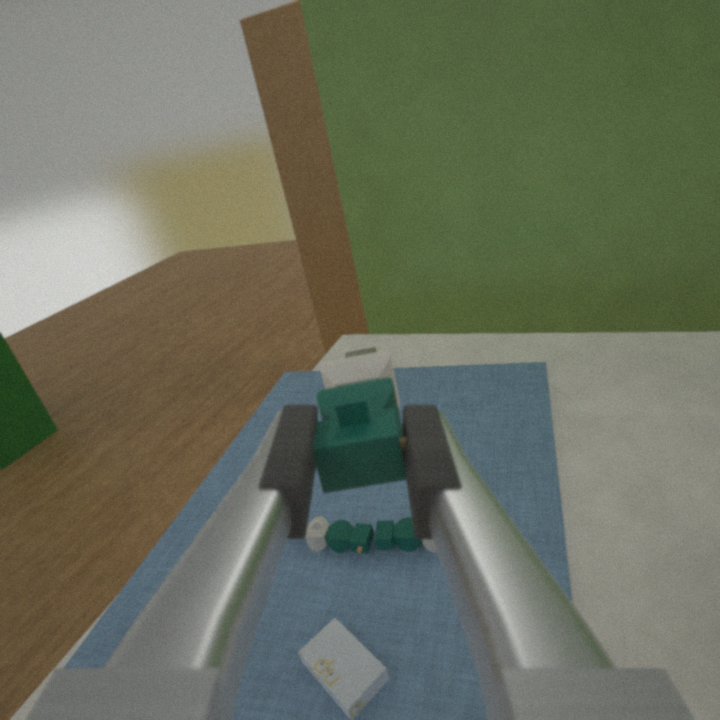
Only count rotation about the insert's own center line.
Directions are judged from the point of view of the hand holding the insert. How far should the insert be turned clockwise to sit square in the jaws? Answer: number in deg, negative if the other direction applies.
11
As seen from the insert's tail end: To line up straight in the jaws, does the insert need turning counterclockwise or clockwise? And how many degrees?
11° clockwise
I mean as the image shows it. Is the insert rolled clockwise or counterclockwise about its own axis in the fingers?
Counterclockwise
